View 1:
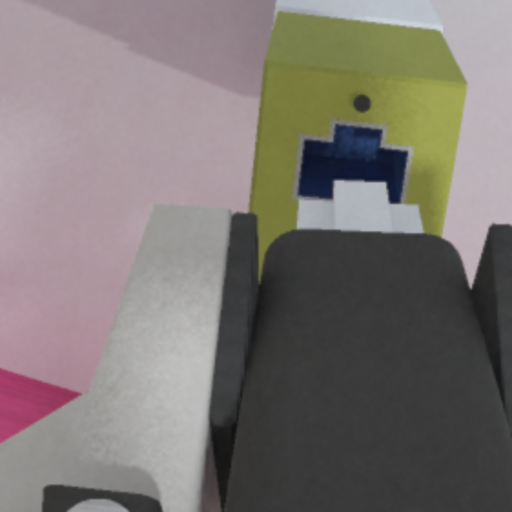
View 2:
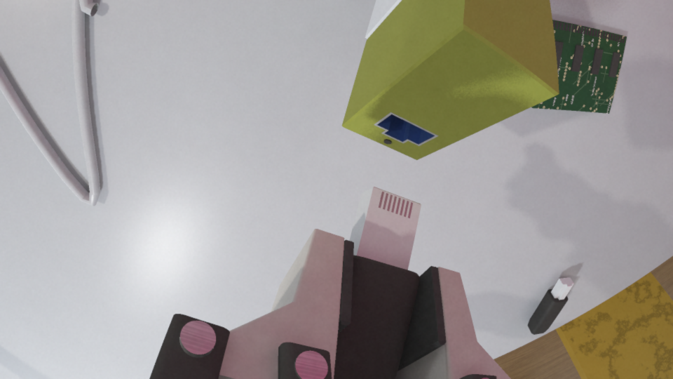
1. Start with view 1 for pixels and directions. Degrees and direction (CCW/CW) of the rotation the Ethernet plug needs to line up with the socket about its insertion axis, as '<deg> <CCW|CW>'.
4 CW
